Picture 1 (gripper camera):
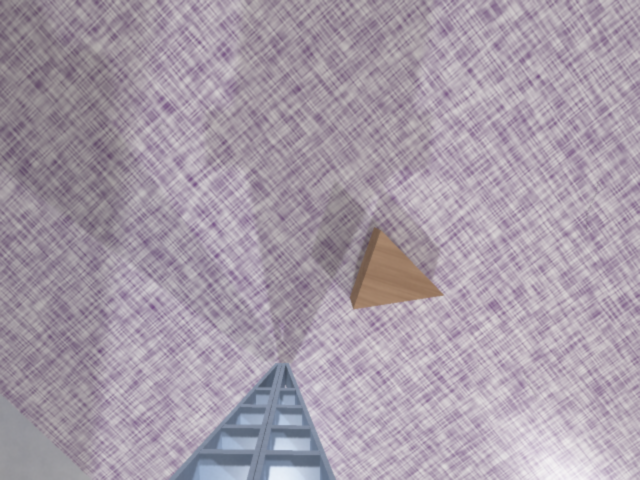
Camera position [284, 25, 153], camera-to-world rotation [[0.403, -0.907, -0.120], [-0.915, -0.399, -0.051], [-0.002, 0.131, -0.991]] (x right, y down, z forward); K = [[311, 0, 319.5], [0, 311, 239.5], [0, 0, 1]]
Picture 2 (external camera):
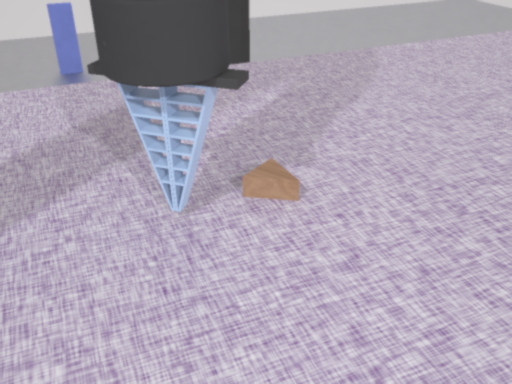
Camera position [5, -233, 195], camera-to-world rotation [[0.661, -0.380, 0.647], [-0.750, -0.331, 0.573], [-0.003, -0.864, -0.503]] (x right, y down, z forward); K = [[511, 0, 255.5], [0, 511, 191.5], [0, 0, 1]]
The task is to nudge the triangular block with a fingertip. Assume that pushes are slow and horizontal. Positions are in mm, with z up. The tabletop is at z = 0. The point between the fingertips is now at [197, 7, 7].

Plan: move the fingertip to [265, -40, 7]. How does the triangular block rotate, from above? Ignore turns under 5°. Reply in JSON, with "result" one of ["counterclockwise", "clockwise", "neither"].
{"result": "counterclockwise"}

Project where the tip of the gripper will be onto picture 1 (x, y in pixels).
[428, 288]

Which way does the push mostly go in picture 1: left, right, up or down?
right

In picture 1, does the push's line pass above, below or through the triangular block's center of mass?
Below it
